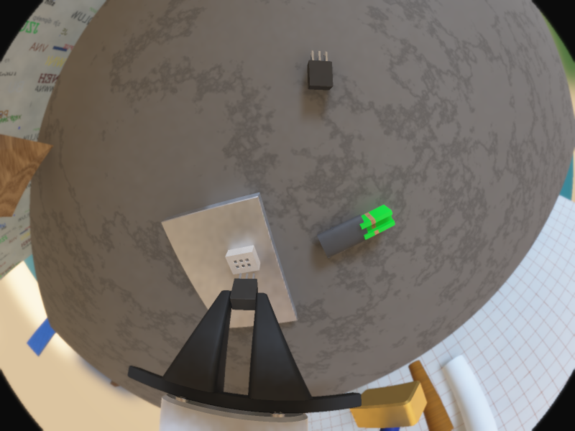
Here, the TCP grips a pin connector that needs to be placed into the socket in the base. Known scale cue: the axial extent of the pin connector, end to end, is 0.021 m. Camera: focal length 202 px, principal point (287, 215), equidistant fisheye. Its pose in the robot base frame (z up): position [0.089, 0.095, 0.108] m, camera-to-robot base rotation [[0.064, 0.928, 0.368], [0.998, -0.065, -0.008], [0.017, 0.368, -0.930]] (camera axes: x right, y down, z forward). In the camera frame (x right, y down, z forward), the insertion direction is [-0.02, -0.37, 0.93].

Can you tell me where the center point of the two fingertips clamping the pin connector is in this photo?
(244, 293)

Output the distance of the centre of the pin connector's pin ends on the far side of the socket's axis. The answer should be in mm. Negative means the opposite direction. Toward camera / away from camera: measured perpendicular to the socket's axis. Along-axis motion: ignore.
1.0

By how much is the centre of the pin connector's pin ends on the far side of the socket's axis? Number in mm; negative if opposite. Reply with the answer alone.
1.0

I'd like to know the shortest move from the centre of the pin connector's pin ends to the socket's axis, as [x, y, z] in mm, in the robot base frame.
[-2.7, -4.0, 0.0]

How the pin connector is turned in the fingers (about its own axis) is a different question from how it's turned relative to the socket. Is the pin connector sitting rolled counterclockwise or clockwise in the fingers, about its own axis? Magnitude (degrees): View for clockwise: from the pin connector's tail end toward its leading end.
0 degrees

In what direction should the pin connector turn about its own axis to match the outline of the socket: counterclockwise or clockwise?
counterclockwise

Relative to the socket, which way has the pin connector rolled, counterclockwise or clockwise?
clockwise

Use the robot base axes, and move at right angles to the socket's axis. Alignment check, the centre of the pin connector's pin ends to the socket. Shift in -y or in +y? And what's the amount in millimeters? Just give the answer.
4.0 mm -y

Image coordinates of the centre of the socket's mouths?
(242, 263)

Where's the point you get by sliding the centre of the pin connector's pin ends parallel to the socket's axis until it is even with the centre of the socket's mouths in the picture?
(249, 267)

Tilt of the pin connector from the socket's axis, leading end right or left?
left

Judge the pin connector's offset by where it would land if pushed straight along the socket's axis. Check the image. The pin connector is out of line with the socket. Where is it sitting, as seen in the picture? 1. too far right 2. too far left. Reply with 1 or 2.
1

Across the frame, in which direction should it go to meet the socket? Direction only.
left

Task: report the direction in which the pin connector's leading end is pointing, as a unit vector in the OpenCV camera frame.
[-0.07, -0.37, 0.93]

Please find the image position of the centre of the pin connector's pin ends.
(247, 276)

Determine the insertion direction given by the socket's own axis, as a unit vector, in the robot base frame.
[0.00, 0.00, -1.00]

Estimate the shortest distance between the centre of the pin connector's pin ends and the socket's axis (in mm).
4.8
